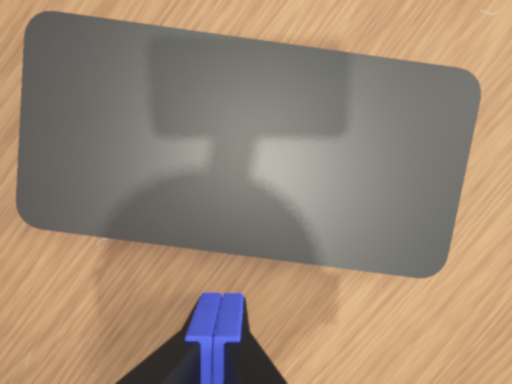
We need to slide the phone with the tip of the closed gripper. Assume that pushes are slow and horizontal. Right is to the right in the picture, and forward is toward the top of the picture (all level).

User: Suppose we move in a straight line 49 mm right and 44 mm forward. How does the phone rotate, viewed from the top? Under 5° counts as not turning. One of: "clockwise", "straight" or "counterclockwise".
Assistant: counterclockwise

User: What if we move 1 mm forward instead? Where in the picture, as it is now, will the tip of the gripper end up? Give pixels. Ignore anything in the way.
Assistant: [222, 321]

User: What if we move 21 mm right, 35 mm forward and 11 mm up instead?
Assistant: [283, 238]
